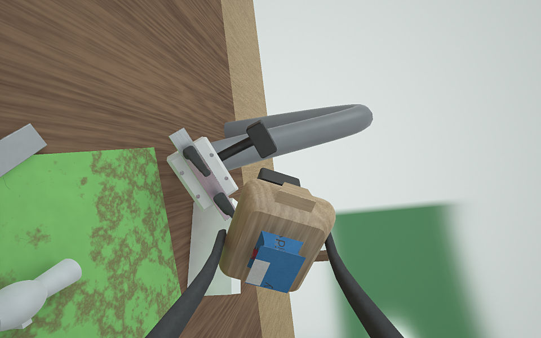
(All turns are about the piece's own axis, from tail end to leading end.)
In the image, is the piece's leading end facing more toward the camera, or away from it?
Away
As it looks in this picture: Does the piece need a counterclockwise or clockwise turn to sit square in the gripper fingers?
Counterclockwise
